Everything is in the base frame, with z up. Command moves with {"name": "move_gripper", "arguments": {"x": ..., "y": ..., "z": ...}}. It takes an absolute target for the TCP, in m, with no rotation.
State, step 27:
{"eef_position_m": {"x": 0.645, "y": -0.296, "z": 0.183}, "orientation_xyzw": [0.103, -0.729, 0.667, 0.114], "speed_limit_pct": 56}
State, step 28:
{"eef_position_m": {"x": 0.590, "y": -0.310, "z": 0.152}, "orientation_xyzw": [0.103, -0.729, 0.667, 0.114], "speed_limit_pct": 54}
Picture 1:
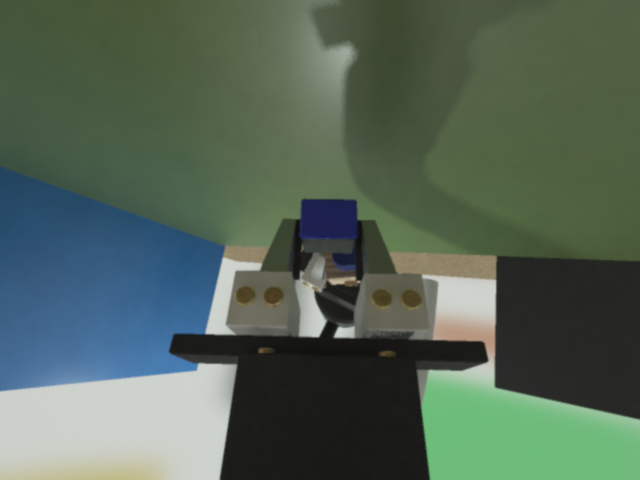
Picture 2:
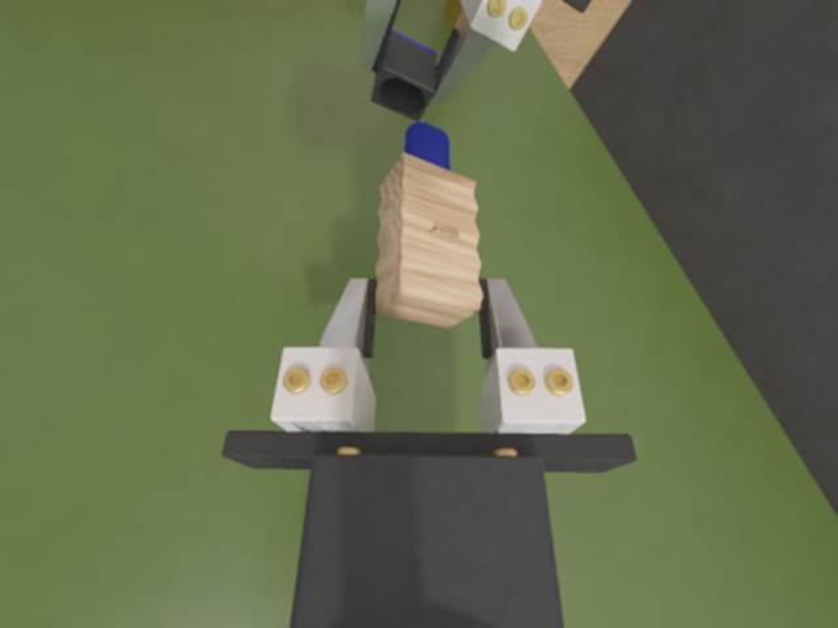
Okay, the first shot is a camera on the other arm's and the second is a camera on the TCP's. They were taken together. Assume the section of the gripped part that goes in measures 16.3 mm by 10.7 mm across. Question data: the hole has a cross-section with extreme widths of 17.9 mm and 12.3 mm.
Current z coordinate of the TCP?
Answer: 0.152 m
